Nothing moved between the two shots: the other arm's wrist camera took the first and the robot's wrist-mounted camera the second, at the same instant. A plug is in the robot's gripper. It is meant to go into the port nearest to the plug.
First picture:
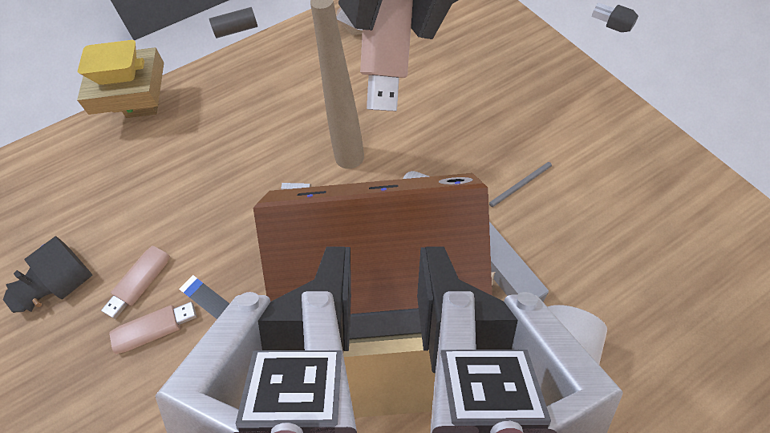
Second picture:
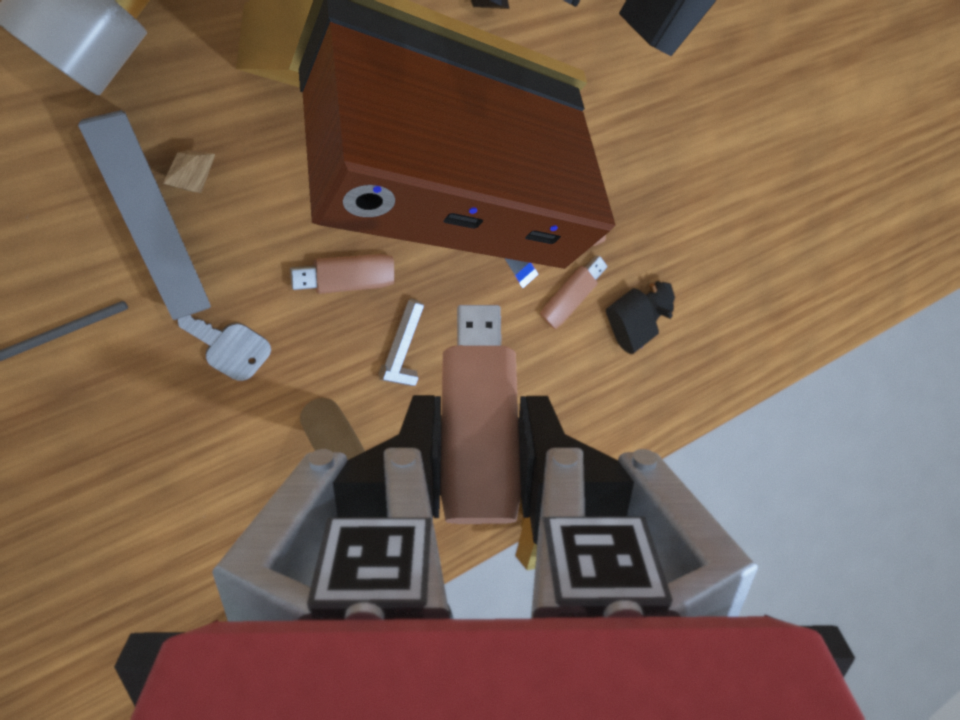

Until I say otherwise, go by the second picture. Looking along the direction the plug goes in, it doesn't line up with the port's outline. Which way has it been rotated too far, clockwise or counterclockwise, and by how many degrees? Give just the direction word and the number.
counterclockwise 28
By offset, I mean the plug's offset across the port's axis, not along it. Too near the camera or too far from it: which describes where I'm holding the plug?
Too near the camera.
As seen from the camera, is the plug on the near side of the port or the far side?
near
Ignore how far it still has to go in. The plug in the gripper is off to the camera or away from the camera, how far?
To the camera, 2.9 mm.
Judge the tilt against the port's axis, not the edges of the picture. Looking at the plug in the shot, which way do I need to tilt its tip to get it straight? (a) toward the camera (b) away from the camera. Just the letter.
a
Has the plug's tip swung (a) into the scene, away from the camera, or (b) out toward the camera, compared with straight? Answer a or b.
a
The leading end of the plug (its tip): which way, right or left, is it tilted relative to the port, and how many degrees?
Right, 8°
